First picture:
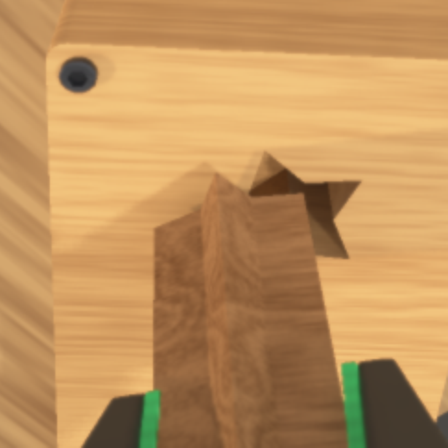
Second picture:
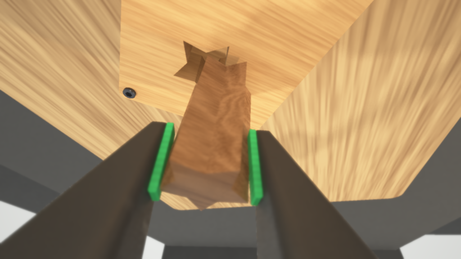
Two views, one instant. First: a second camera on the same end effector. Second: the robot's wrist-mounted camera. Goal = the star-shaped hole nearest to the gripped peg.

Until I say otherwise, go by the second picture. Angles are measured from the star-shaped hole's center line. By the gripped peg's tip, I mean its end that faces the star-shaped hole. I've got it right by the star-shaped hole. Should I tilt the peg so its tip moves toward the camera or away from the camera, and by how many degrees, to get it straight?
Tip toward the camera, 5°

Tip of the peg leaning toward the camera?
No

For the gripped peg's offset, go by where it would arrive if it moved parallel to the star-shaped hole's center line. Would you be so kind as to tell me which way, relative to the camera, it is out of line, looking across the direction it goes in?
Away from the camera

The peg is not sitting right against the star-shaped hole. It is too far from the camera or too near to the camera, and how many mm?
Too far from the camera, by 2.2 mm.

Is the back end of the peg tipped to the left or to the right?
left

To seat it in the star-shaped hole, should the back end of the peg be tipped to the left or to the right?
right
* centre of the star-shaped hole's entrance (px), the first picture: (285, 218)
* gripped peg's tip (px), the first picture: (233, 227)
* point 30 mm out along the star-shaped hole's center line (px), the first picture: (299, 364)
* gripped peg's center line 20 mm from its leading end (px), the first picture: (243, 327)
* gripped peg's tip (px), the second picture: (224, 81)
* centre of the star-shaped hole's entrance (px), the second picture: (205, 70)
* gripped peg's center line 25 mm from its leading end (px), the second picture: (217, 116)
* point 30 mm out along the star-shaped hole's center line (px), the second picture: (195, 117)
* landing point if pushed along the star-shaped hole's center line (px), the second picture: (224, 78)
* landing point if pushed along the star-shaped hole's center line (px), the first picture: (233, 216)

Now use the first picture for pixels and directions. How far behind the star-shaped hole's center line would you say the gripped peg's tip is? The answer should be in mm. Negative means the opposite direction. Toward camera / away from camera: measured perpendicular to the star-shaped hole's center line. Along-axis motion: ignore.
-1.2

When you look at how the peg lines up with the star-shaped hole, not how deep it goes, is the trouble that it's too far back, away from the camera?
No
